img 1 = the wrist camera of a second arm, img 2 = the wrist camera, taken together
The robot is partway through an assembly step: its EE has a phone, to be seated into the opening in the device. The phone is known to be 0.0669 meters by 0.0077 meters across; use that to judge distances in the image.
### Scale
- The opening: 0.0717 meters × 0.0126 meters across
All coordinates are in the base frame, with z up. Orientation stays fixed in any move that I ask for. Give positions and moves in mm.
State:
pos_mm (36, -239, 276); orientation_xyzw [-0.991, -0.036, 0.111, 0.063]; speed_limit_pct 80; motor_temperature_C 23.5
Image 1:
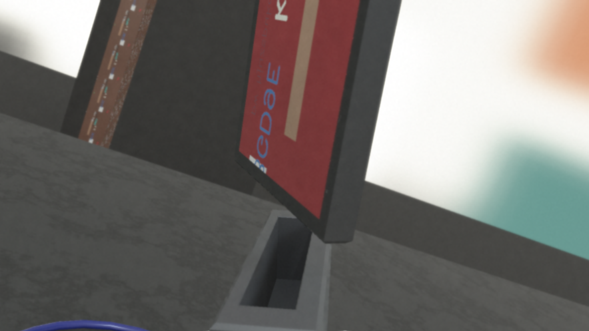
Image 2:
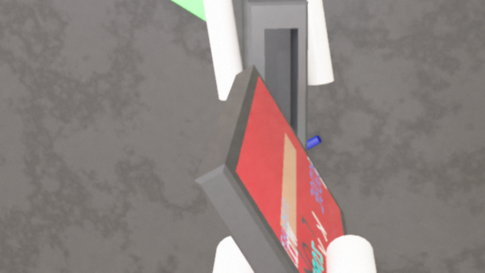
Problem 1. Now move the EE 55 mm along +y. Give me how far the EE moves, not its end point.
(0, 55, 0)
